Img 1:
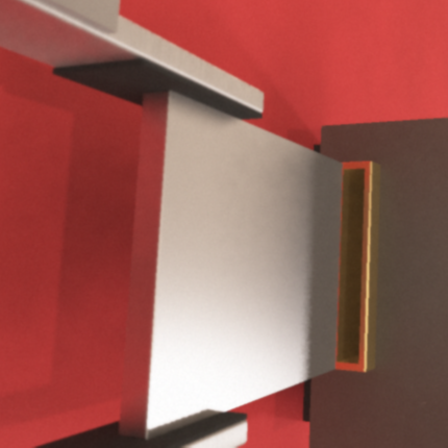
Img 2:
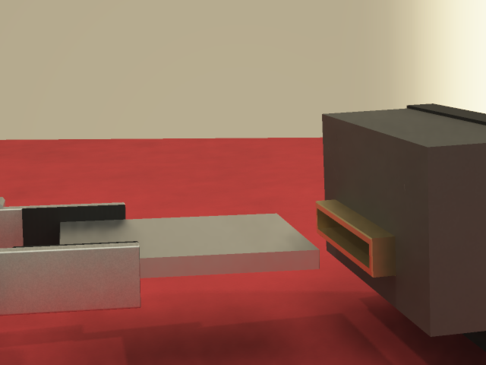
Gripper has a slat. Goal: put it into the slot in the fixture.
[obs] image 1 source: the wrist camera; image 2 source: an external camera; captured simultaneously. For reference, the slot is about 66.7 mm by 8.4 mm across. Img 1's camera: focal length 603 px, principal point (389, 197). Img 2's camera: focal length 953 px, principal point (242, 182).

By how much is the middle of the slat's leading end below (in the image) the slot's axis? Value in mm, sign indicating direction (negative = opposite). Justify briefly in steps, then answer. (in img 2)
Leading end at (296, 238), slot at (340, 235)
Gap along the axis ≈ 16.6 mm
Pushed straight in, it lands at (340, 234)
Its miss has a component of 0.8 px toward the top of the picture
Scale that way ≈ 2.75 px/mm
Offset = 0.8 / 2.75 = 0.3 mm
Answer: -0.3
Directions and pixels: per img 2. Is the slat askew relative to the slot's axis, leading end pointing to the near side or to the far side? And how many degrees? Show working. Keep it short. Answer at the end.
If it were straight, the slat would be seen about 77° from end-on
It's seen about 77° from end-on
Its rear end leans 77 - 77 = 0°
Answer: 0°
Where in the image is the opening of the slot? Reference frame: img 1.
(350, 264)
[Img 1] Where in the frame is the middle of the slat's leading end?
(330, 263)
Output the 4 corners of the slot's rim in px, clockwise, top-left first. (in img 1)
(343, 169), (365, 168), (359, 364), (336, 362)
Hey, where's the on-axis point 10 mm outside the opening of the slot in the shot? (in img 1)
(338, 263)
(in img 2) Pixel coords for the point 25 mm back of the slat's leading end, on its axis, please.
(228, 241)
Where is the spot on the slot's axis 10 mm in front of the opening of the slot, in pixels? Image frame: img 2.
(314, 238)
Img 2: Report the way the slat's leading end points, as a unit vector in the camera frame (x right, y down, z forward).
[0.98, -0.03, 0.18]
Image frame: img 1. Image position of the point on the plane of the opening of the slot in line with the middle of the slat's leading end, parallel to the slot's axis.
(351, 264)
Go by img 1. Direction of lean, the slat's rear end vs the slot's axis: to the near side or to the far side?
near side
